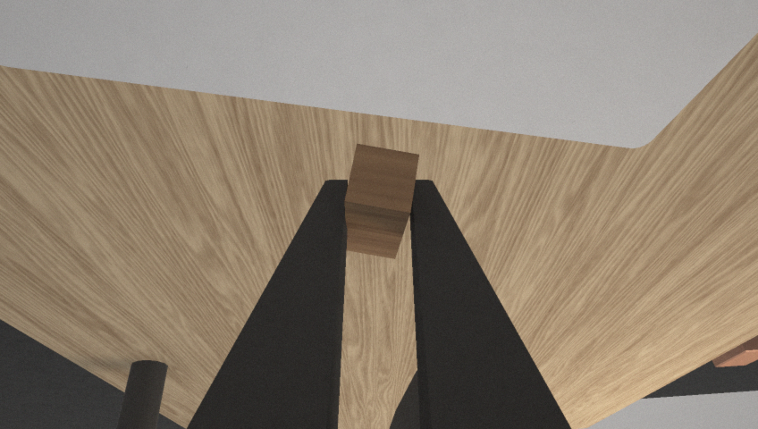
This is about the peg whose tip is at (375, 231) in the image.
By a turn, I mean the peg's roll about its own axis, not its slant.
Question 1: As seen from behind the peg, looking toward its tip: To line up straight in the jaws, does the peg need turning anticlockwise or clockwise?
Anticlockwise
